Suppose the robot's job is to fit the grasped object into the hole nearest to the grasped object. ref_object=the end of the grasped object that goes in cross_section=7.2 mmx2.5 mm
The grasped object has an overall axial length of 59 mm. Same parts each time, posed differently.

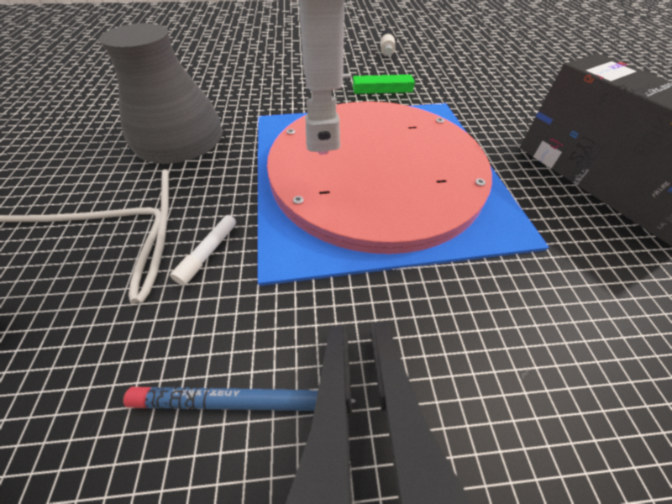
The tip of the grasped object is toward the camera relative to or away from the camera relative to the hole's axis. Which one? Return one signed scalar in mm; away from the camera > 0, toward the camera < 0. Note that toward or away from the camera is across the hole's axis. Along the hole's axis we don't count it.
0.0

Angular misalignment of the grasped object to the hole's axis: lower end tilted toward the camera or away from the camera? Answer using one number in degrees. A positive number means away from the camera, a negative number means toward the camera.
0

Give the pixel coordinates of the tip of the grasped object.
(323, 153)

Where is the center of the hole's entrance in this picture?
(324, 192)

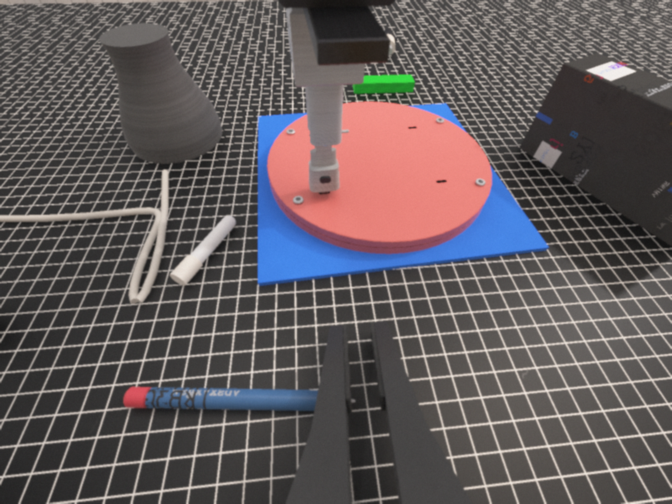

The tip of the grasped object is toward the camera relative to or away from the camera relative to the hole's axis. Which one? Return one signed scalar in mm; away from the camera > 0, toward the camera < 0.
-0.1

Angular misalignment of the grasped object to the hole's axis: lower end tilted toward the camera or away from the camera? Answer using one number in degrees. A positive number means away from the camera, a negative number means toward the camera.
0

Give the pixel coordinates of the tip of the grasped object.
(324, 192)

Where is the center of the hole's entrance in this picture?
(324, 192)

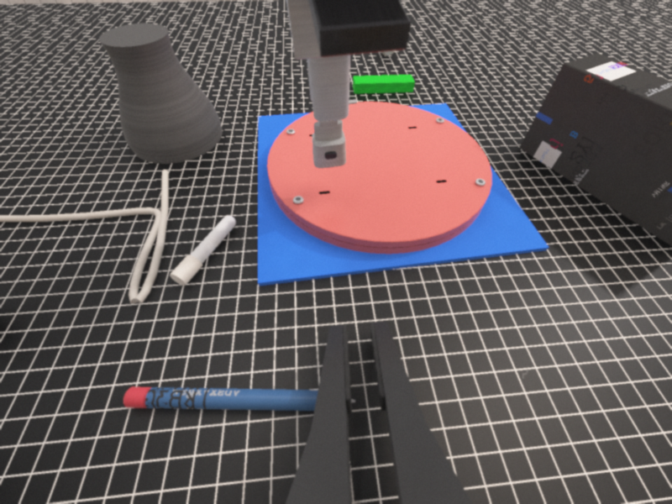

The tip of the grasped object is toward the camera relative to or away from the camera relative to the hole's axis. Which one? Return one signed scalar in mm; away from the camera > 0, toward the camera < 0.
0.6

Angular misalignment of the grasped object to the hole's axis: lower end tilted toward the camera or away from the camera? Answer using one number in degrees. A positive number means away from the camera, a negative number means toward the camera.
9

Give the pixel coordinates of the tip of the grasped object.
(329, 166)

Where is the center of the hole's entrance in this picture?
(324, 192)

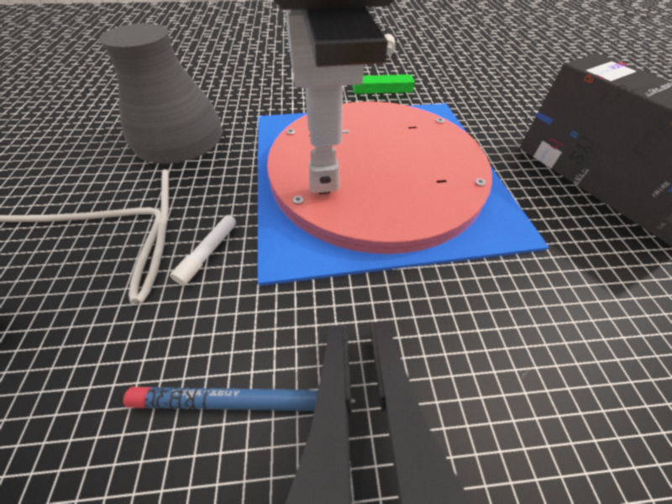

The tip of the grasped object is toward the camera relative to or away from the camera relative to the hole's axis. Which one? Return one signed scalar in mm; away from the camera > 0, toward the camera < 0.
0.0

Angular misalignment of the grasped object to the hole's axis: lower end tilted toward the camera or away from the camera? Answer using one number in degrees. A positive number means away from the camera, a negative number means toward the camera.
0

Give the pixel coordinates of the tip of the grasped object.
(324, 192)

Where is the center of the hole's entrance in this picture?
(324, 192)

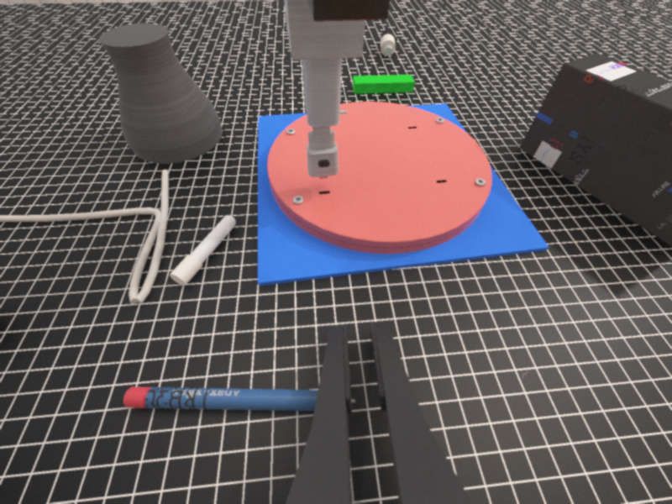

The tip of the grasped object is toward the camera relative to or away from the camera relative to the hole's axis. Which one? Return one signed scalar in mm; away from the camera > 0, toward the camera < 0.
3.5

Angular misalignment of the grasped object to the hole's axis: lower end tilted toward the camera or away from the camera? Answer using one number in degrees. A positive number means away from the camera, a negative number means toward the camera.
0

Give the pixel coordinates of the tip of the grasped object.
(323, 177)

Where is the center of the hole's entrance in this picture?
(324, 192)

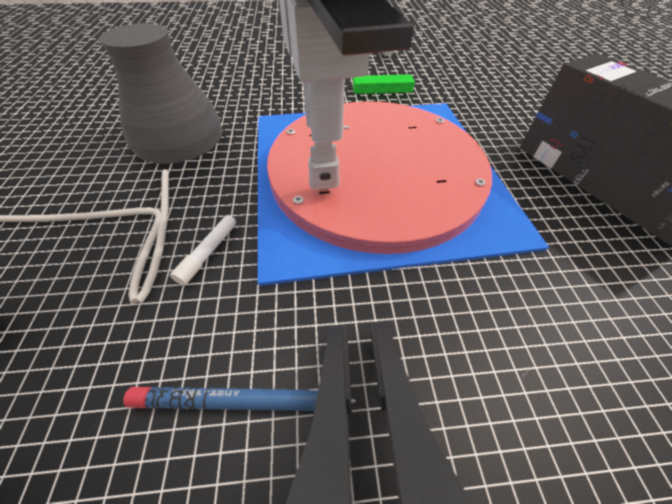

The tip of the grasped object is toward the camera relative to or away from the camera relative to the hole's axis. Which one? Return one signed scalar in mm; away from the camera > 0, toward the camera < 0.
-0.1

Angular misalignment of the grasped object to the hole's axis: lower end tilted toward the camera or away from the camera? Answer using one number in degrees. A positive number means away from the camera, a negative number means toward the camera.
0

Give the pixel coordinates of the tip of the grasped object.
(324, 189)

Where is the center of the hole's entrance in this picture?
(324, 192)

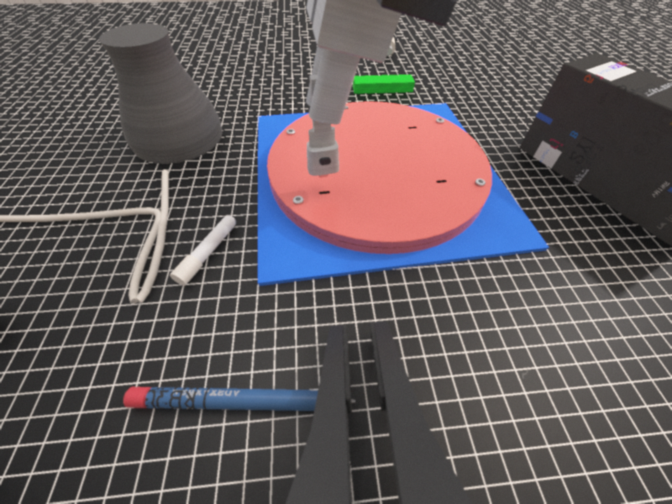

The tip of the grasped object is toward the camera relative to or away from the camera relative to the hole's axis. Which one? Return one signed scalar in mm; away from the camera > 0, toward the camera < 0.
1.6

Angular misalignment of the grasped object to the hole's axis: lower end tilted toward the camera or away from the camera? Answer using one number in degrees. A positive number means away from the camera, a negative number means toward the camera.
-1

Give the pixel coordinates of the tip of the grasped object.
(323, 176)

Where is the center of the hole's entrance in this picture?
(324, 192)

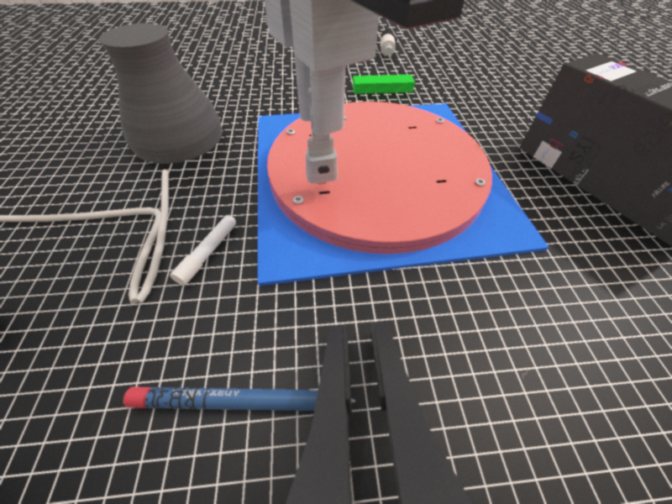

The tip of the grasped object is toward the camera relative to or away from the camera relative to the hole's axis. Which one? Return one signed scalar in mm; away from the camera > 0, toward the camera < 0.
0.6

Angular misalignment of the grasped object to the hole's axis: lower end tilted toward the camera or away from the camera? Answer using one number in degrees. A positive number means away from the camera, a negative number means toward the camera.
0

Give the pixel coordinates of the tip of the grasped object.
(322, 183)

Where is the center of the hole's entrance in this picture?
(324, 192)
